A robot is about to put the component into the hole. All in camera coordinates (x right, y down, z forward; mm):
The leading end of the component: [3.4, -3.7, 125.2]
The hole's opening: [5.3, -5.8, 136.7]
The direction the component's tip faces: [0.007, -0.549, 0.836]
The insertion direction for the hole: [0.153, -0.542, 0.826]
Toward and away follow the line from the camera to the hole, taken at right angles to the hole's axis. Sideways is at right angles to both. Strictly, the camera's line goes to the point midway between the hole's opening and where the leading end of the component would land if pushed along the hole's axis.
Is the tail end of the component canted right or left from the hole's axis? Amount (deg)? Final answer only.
right, 8 deg
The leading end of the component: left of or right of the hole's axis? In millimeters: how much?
left, 1.0 mm
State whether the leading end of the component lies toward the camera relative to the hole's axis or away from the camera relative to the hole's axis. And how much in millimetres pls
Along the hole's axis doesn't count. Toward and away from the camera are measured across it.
toward, 4.4 mm
